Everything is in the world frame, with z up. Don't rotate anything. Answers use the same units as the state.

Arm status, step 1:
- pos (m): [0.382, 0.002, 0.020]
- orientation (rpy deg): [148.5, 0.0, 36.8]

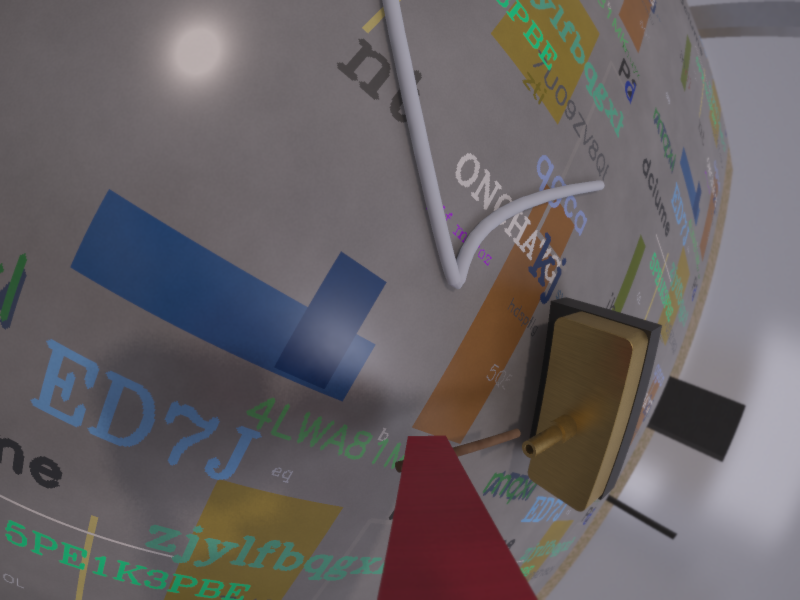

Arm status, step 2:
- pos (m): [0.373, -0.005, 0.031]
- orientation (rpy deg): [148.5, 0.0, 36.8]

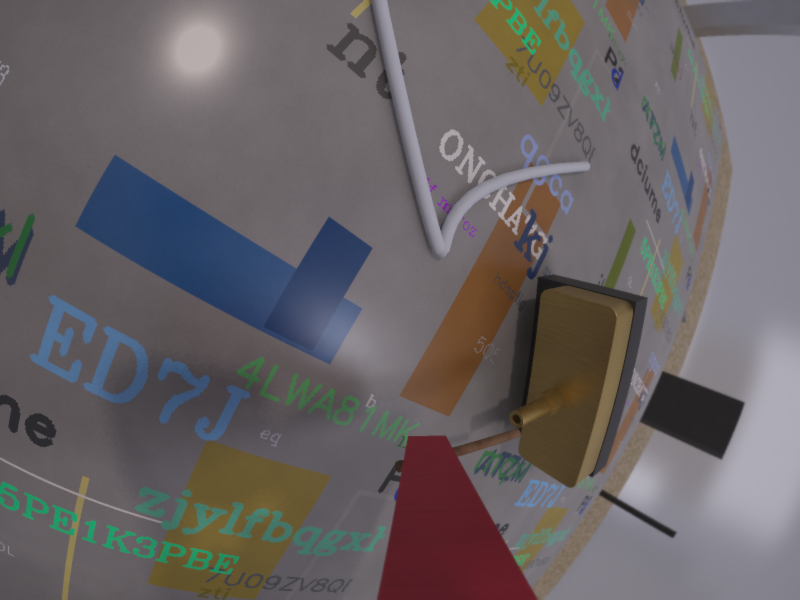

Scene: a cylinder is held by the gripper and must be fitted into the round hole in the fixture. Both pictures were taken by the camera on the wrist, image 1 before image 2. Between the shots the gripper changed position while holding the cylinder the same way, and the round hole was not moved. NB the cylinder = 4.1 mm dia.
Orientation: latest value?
[148.5, 0.0, 36.8]
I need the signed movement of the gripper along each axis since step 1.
[-0.009, -0.007, 0.011]
